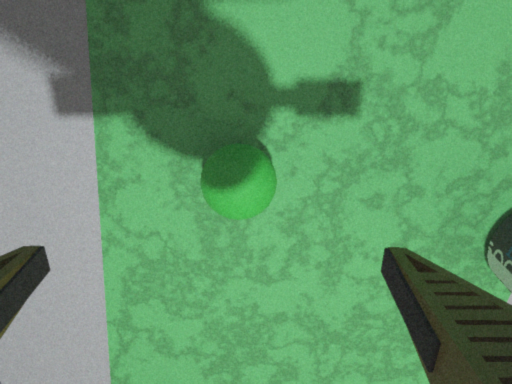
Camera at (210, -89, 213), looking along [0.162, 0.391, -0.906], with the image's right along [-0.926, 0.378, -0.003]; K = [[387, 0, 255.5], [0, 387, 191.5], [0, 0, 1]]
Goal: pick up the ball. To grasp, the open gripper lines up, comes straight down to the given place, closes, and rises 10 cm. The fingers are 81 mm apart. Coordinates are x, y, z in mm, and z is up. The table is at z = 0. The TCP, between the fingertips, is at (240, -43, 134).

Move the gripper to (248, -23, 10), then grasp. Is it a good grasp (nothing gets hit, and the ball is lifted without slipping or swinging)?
Yes

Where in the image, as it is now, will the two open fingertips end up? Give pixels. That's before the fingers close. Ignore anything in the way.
(165, 160) and (311, 160)

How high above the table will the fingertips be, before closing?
10 mm
